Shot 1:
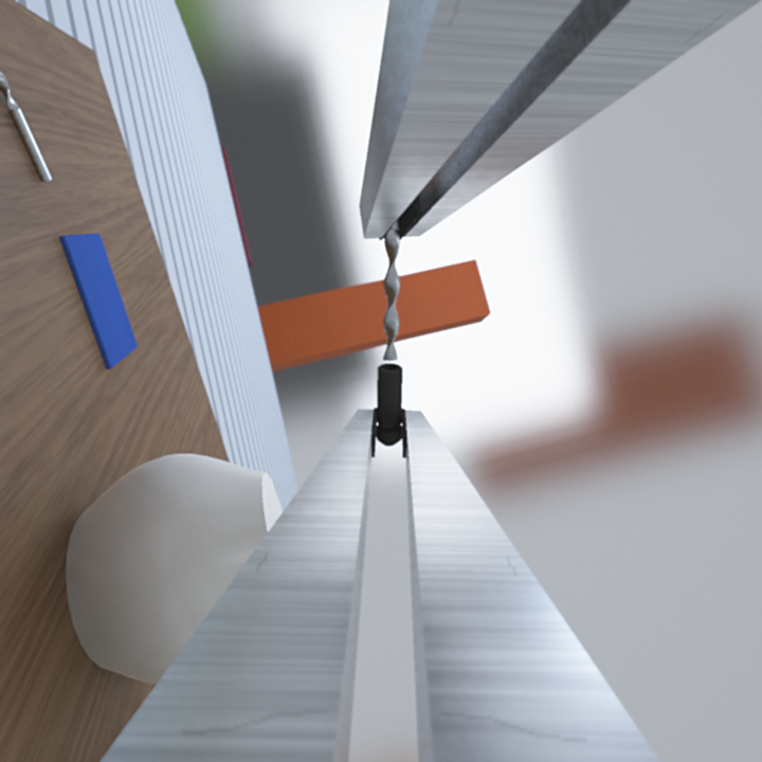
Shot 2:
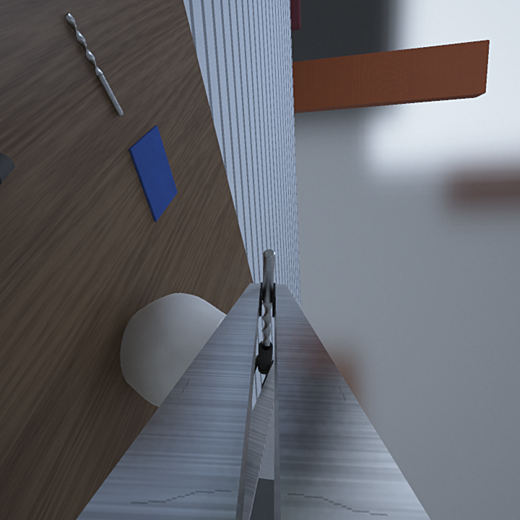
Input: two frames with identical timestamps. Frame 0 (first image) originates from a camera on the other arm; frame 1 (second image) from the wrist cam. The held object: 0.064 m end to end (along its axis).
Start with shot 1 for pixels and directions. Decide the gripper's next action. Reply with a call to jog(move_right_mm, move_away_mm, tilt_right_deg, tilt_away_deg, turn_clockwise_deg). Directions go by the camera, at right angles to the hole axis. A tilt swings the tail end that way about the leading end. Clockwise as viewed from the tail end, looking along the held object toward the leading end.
jog(0.0, 0.1, 0, 0, 0)
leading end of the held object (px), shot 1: [390, 359]
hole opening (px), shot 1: [390, 367]
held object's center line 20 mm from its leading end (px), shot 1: [391, 288]
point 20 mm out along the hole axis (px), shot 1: [391, 296]
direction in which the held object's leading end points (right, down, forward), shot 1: [-0.01, 0.92, 0.40]
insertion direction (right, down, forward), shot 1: [-0.01, 0.92, 0.40]
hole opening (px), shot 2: [265, 346]
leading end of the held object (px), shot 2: [265, 344]
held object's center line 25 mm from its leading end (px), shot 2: [266, 314]
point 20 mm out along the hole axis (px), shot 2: [266, 323]
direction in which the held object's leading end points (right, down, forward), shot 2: [-0.02, 0.68, 0.73]
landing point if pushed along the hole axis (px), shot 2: [265, 346]
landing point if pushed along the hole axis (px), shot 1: [390, 367]
